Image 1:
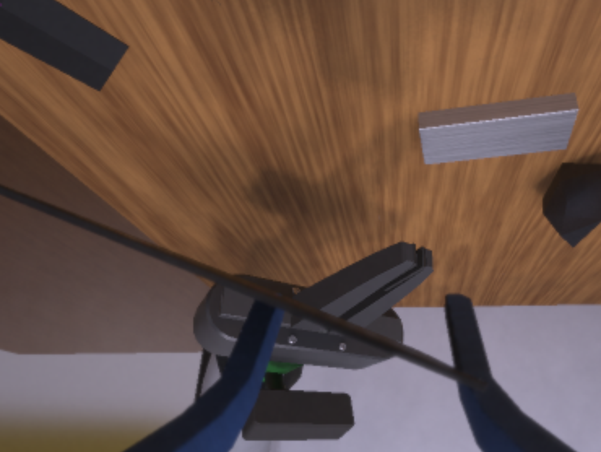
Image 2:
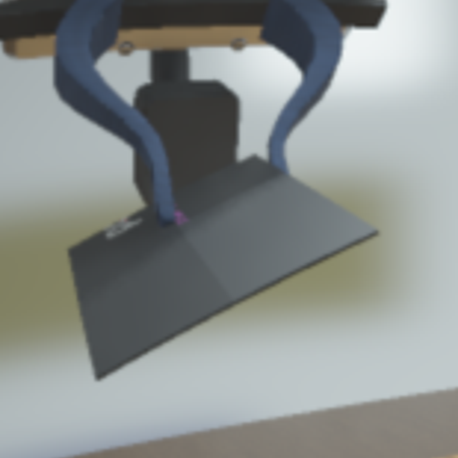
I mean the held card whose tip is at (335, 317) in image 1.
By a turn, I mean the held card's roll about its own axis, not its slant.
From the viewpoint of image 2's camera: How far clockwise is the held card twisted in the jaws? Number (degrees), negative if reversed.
-22.1

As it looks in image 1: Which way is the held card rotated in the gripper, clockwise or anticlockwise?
Clockwise

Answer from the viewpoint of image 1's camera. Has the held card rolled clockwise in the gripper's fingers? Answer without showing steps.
Yes

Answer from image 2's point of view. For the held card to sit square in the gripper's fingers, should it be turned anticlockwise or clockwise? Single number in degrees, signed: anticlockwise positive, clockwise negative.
-22.1
